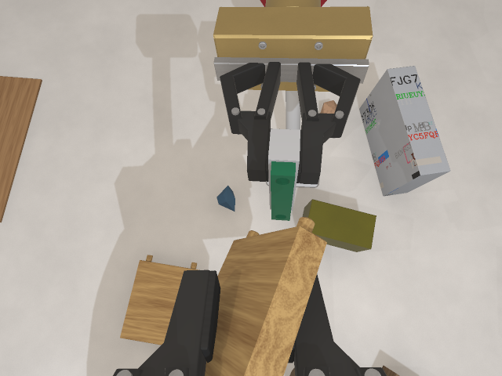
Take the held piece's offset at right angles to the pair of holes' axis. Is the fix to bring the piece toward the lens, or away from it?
Away from the lens, 25.5 mm.
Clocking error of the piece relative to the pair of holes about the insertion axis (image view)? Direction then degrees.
CW 31 deg
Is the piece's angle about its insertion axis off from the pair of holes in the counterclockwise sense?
No.
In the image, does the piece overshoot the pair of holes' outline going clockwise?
Yes.
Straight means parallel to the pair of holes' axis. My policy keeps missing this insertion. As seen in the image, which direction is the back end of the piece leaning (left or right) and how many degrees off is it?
Left, 17 degrees
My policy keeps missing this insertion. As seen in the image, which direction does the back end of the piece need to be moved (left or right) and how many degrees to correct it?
Right, 17 degrees
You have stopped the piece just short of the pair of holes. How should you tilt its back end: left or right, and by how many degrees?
Right, 17°
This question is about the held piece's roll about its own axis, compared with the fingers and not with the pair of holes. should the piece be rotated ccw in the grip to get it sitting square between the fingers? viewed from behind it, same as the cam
yes
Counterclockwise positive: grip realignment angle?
+31°
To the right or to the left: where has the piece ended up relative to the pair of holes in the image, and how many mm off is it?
To the left, 1.2 mm
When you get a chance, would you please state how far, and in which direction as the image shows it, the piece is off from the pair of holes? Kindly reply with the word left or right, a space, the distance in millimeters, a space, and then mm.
left 1.2 mm
